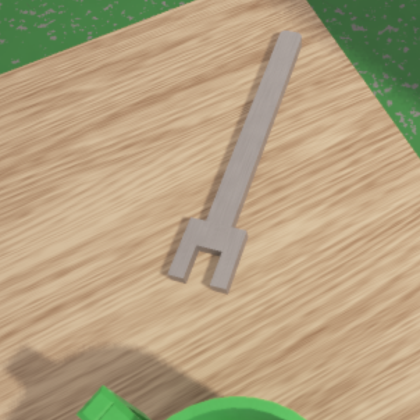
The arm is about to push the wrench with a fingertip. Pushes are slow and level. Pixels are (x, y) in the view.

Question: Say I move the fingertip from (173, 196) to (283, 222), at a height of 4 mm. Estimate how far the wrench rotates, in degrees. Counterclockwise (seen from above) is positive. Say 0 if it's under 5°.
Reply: 28
